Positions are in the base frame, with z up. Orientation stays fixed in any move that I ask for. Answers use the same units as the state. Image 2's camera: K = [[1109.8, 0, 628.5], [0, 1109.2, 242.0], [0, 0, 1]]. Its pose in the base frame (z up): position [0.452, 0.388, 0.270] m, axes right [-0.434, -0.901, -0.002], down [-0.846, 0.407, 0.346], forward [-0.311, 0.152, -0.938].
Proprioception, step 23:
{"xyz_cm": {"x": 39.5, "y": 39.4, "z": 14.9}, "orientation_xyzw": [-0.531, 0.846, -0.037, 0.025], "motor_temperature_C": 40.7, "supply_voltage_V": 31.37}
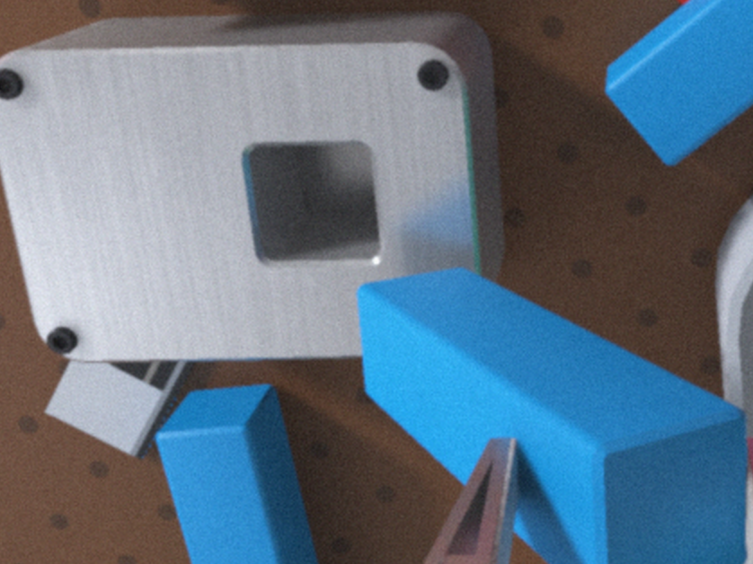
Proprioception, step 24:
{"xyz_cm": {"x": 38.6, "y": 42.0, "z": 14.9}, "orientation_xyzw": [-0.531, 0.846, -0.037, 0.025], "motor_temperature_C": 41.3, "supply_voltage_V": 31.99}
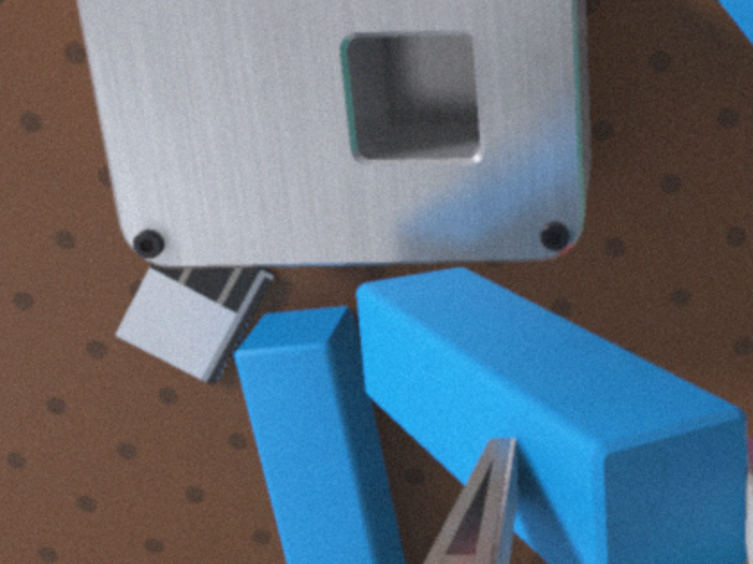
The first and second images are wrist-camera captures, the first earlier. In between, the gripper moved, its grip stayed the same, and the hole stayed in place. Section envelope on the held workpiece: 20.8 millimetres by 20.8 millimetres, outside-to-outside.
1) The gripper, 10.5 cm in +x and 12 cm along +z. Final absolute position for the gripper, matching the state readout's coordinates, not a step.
{"x": 49.1, "y": 42.0, "z": 26.9}
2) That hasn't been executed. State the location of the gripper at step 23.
{"x": 39.5, "y": 39.4, "z": 14.9}
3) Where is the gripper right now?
{"x": 38.6, "y": 42.0, "z": 14.9}
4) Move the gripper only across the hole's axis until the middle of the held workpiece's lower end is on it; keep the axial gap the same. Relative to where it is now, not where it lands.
{"x": 3.5, "y": -1.7, "z": 0.0}
